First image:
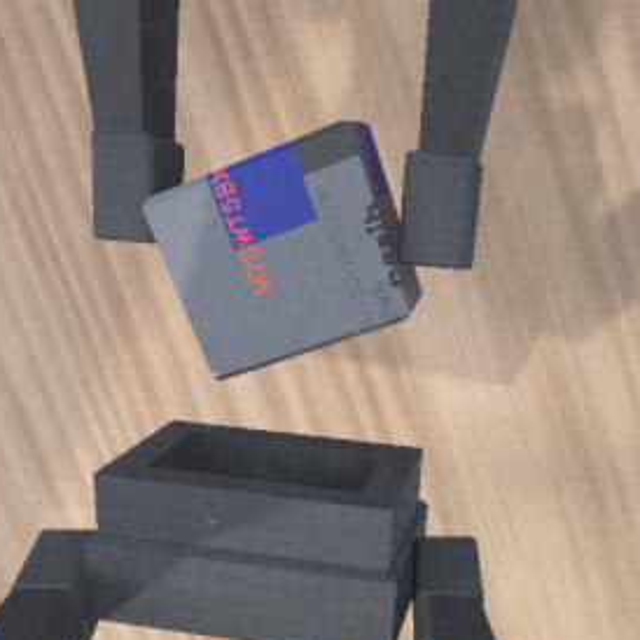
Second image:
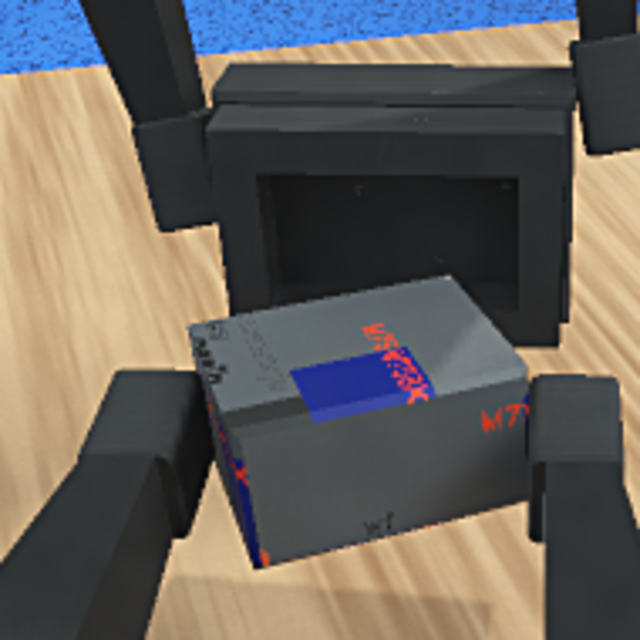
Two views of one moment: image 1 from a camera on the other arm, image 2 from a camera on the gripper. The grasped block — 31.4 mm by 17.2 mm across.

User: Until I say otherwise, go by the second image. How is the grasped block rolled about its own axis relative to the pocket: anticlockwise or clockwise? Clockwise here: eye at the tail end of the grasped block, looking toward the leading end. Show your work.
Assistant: Across its leading end, its midline runs from (205, 386) to (445, 337)
Matched to the pocket, that would run from (205, 382) to (445, 340)
So it's rolled about 2° anticlockwise
So: Anticlockwise
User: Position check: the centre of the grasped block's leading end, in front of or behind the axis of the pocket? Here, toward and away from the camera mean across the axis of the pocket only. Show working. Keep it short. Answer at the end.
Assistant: The second image: leading end at (329, 361), pocket at (391, 244)
The first image: leading end at (322, 340), pocket at (269, 459)
Let g be the gap along the axis, d the offset away from the second image's camera, and s the offset to the right in the second image
s ≈ -3.6 mm
In the second image it looks 15.4 mm out along the axis: 0.42 g + 0.91 d + 0.02 s = 15.4
In the first image it looks 18.5 mm out along the axis: 0.95 g + 0.26 d + 0.18 s = 18.5
Solving: g = 17.7 mm, d = 8.8 mm
So: Behind
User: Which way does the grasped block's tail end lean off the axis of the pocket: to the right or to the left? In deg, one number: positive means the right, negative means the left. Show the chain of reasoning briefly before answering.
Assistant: Leading end at (329, 361)
20 mm back along its center line: (374, 439)
If it were straight, that would be at (302, 451)
The difference has a component of 66.4 px to the right
At about 9.35 px/mm, that's 66.4 / 9.35 = 7.1 mm
Its tail end leans asin(7.1 / 20) = 21° that way, so its leading end points to the left
So: 21
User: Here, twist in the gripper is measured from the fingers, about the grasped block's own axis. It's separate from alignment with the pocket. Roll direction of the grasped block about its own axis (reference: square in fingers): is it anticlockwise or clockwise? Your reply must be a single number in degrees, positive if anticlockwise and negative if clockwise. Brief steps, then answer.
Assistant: Across its leading end, its midline runs from (205, 386) to (445, 337)
Square in the fingers, that would run from (204, 381) to (445, 341)
So it's rolled about 3° anticlockwise
So: 3
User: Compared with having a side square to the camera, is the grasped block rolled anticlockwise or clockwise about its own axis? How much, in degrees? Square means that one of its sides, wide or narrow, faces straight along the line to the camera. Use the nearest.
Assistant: Clockwise, 20 deg
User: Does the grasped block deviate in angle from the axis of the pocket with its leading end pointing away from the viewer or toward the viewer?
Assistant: Away
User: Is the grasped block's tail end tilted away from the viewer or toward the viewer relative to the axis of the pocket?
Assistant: Toward
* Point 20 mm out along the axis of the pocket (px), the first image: (271, 330)
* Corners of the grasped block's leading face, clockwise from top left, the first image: (222, 380), (250, 357), (418, 301), (407, 319)
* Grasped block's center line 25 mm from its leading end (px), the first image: (262, 173)
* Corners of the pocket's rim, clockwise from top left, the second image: (255, 173), (518, 176), (518, 310), (270, 307)
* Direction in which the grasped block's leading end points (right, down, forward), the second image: [-0.38, -0.47, 0.80]
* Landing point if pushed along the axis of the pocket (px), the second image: (348, 295)
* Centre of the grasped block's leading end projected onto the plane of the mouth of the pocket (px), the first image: (319, 450)
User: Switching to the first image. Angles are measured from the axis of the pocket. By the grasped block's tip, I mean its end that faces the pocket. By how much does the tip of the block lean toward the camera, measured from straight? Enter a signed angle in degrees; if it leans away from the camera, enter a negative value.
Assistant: 4°
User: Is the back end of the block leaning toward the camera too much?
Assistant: No
